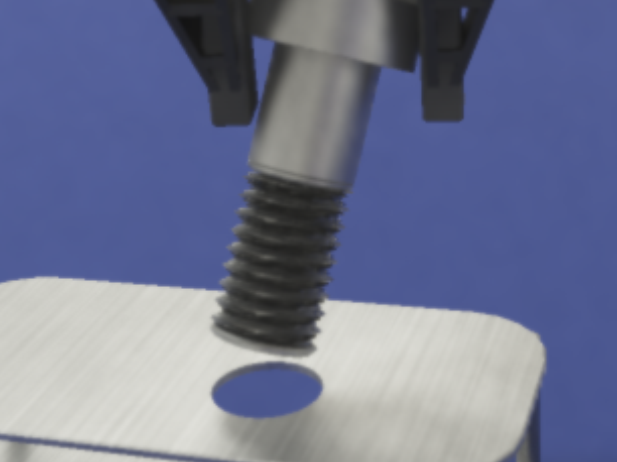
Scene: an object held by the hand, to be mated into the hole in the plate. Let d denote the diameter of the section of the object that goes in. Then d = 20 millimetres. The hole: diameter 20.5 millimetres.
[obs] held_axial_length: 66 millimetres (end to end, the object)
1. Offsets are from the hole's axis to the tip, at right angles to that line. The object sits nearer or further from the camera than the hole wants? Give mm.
Nearer, 2.2 mm.
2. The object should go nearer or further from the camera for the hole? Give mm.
Further, 2.2 mm.
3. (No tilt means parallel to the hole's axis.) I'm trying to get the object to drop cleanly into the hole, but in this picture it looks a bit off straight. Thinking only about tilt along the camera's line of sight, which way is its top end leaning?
Away from the camera
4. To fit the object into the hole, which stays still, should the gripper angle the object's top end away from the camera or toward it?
Angle the top end 16 degrees toward the camera.
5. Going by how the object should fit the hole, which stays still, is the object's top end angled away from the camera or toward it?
The top end is angled 16 degrees away from the camera.
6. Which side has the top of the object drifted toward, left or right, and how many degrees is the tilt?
Right, 17°
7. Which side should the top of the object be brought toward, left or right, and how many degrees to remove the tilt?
Left, 17°
